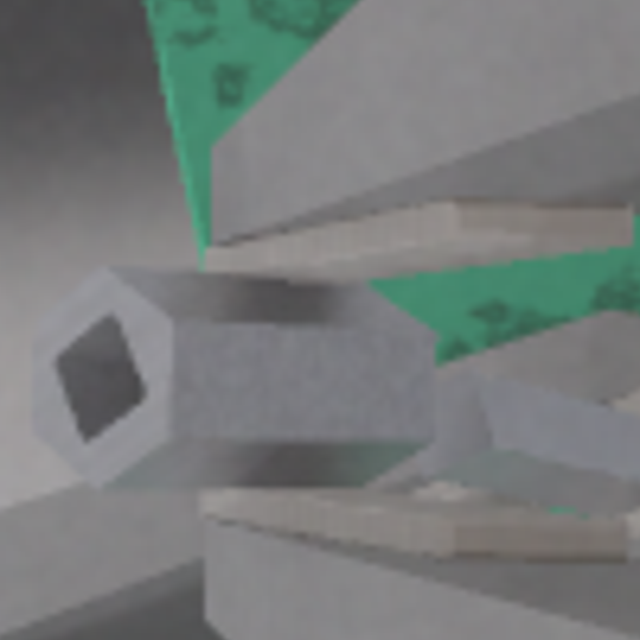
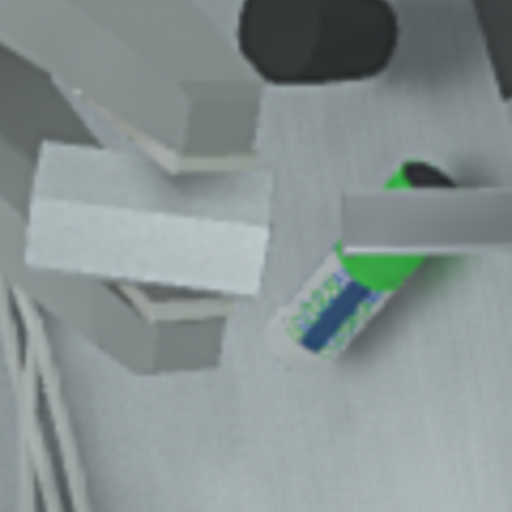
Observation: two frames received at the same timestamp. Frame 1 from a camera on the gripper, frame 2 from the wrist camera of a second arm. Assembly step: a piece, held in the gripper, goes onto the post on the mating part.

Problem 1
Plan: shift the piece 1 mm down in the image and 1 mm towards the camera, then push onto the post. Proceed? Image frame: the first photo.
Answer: Not yet. Swing the piece's tail end 8.6 degrees up in the image, pivoting on its leading end. Turn it 3.5 degrees clockwise, as seen from its tail end. Then make that move, and push it straight on.
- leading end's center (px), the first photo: (361, 386)
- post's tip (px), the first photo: (446, 423)
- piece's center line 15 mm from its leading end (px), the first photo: (205, 381)
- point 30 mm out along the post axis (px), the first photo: (139, 348)
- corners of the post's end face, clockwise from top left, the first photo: (400, 403), (470, 366), (495, 445), (423, 480)
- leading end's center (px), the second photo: (264, 238)
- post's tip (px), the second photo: (343, 223)
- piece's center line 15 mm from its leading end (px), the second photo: (124, 219)
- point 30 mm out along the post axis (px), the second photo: (60, 225)
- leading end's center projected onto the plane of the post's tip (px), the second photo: (343, 237)
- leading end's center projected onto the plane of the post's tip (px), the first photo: (439, 405)
